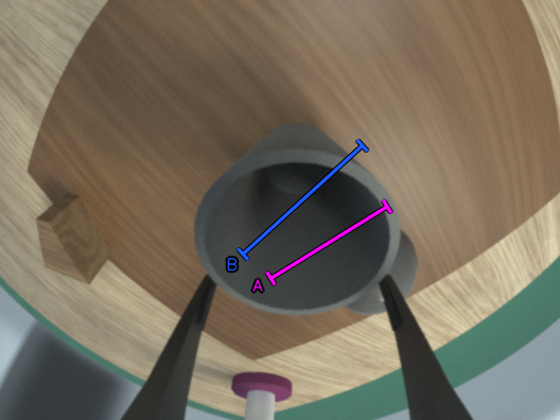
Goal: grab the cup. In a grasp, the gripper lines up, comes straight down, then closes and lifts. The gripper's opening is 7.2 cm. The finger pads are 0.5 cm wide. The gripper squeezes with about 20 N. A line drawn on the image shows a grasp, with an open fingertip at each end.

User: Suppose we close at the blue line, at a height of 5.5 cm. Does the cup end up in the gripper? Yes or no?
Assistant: Yes
